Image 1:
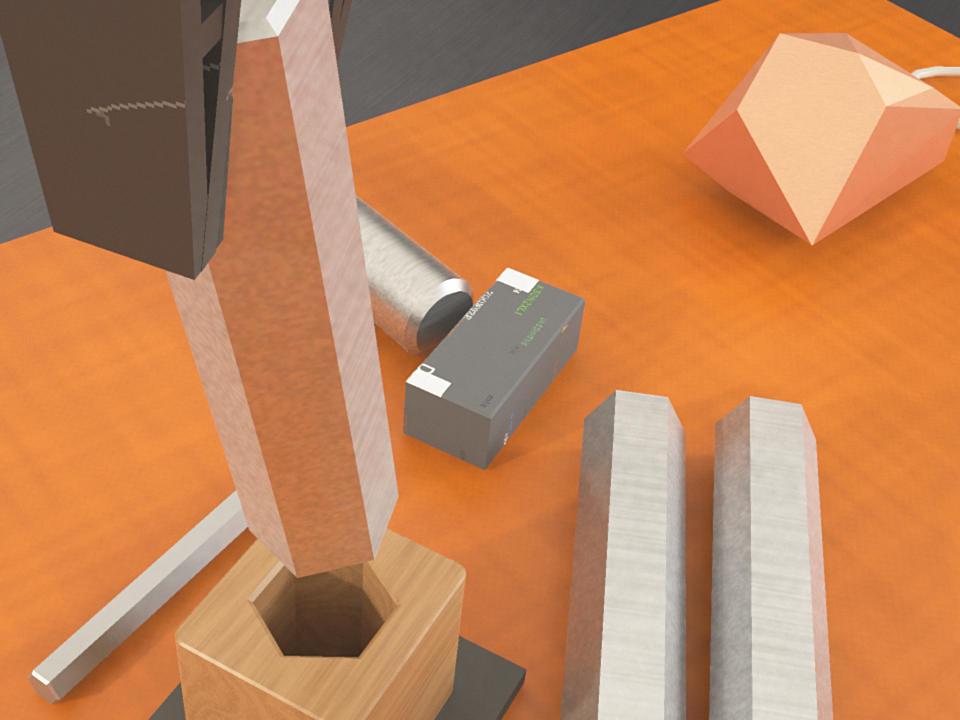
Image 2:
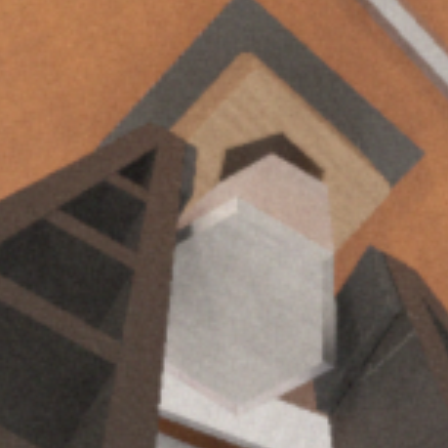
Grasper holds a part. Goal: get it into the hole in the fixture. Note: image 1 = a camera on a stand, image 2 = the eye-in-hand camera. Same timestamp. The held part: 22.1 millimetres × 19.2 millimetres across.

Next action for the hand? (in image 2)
Swing the part's rear end 8° right and 8° toward the bottom of the picture, pivoting on its tip. Twist it 13° clockwise, as seen from its rear end. Move the part 1.4 mm right. Then slide it straight in.
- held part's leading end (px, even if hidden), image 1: (325, 517)
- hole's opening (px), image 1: (325, 601)
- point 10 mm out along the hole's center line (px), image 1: (325, 561)
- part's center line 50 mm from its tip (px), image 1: (273, 292)
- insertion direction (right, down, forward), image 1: [-0.08, 0.74, 0.67]
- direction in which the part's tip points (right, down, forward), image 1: [0.03, 0.62, 0.78]
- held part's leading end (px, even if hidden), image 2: (272, 215)
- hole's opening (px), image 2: (269, 188)
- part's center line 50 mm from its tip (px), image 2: (258, 251)
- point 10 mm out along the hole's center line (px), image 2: (274, 200)
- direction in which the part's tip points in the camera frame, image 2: [0.19, 0.04, 0.98]
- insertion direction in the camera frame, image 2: [0.06, -0.10, 0.99]
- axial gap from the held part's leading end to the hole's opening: 22.1 mm
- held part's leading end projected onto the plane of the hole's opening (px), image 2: (262, 187)
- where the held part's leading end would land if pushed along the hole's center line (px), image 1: (325, 608)
